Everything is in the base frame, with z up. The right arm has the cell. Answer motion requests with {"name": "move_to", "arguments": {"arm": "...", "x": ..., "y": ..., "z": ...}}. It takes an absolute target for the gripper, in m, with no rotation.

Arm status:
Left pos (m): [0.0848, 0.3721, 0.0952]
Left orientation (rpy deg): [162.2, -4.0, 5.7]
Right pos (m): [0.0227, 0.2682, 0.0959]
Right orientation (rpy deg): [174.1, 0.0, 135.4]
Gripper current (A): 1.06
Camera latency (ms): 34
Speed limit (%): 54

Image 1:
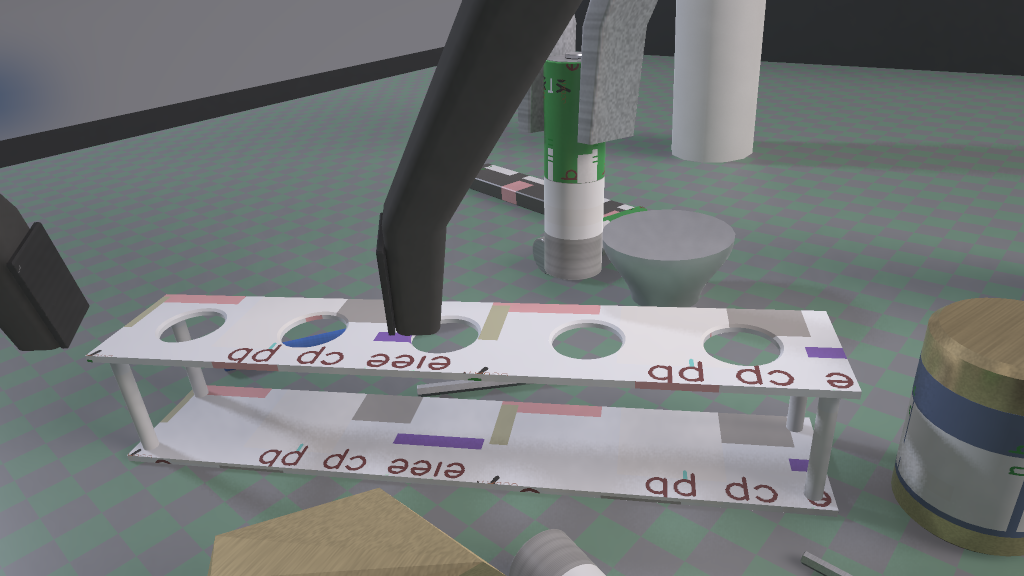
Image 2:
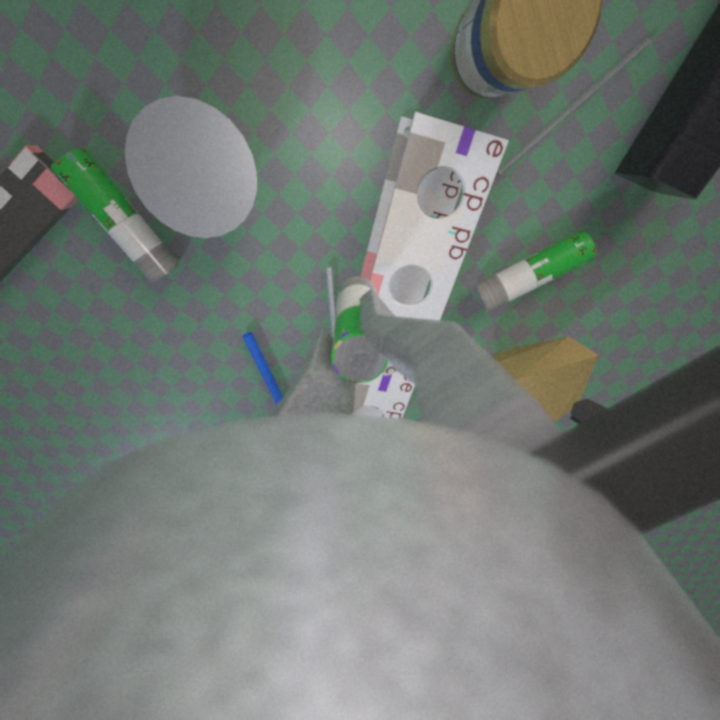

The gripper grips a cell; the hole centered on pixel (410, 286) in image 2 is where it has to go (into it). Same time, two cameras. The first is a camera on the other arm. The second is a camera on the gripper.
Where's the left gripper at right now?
[0.0848, 0.3721, 0.0952]
